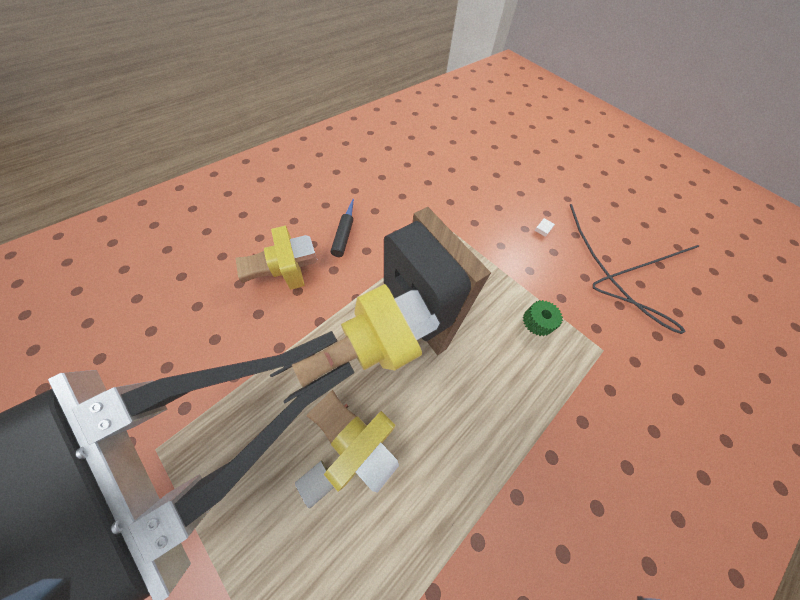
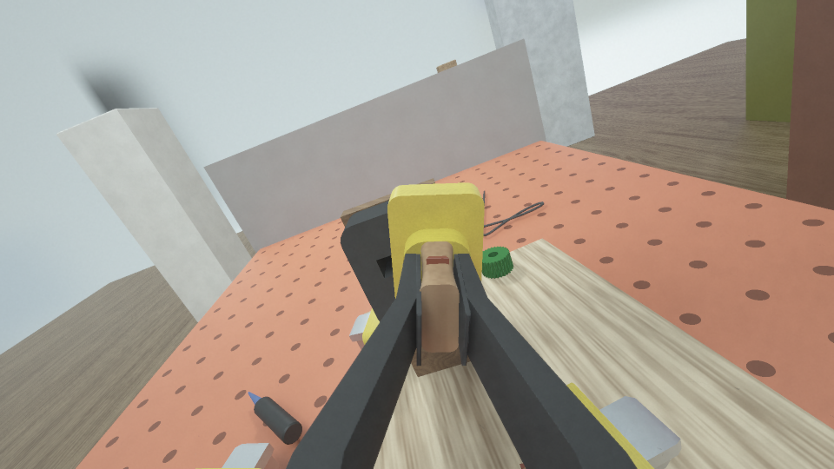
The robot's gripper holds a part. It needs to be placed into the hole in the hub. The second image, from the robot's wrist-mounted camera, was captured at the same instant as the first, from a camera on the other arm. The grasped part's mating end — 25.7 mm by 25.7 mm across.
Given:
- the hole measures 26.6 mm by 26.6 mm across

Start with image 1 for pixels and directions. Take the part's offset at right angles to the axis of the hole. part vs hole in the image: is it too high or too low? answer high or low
low
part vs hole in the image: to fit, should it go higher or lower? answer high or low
high
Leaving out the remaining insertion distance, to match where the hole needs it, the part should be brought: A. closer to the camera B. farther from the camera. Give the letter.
B
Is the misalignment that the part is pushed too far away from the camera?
No
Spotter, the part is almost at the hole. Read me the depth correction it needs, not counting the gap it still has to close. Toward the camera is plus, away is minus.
-25.0 mm
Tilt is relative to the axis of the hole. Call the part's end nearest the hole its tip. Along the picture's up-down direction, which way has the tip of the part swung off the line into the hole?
Downward
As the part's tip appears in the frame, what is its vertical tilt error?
Tip tilted down
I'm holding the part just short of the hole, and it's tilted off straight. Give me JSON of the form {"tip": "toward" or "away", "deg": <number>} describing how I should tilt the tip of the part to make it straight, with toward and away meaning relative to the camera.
{"tip": "away", "deg": 3}
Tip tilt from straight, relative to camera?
3° toward the camera.
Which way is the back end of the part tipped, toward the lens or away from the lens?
Away from the lens
